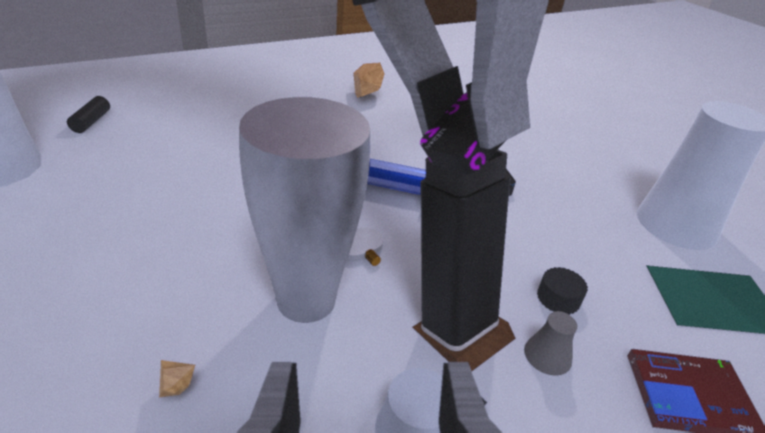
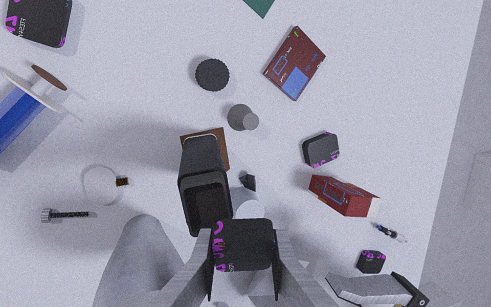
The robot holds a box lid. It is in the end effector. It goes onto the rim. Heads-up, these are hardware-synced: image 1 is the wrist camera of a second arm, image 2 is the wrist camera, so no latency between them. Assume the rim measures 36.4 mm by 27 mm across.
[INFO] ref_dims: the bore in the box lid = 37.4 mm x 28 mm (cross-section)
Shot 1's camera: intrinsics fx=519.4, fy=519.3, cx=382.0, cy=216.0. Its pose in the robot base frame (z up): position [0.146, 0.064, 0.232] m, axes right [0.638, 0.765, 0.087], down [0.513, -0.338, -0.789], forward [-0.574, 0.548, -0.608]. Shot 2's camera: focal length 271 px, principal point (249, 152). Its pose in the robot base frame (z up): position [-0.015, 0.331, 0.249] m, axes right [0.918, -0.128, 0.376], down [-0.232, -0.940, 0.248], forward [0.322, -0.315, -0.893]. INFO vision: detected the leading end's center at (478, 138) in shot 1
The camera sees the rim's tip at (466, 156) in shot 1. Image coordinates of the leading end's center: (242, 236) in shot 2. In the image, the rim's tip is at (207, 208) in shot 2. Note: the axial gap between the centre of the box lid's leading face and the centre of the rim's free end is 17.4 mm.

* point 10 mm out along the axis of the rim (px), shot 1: (467, 137)
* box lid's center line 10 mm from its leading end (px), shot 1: (468, 122)
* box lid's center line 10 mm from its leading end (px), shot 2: (243, 253)
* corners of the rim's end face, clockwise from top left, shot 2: (178, 186), (224, 177), (233, 229), (190, 238)
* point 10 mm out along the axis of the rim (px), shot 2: (207, 217)
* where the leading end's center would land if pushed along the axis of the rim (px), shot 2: (238, 220)
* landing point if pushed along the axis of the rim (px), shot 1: (476, 174)
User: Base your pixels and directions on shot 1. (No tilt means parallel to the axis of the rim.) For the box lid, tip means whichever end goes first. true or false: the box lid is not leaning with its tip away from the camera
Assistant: false
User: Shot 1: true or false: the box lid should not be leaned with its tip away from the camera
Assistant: true
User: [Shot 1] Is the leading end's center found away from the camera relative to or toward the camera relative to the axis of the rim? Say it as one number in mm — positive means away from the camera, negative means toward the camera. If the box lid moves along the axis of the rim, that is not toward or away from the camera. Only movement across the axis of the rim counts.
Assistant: -21.1
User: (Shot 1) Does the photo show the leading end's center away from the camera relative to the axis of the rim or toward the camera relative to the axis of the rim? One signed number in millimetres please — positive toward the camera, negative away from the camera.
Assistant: 21.1
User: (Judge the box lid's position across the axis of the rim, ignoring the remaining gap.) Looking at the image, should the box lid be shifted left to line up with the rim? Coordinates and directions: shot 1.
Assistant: Yes
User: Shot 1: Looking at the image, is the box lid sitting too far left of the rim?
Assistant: No
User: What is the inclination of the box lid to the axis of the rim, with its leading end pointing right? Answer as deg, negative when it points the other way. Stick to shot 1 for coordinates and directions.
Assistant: 26
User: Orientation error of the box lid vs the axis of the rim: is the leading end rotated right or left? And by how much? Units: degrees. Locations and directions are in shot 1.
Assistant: right, 26°
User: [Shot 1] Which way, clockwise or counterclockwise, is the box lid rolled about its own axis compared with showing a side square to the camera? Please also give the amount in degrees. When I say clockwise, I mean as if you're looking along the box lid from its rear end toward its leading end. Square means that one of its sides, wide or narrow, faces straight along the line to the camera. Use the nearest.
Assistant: counterclockwise, 30°
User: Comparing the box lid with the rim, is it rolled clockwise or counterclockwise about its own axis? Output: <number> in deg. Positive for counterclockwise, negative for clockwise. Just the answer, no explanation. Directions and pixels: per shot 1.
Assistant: -5
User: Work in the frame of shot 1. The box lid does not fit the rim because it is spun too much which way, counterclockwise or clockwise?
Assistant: clockwise
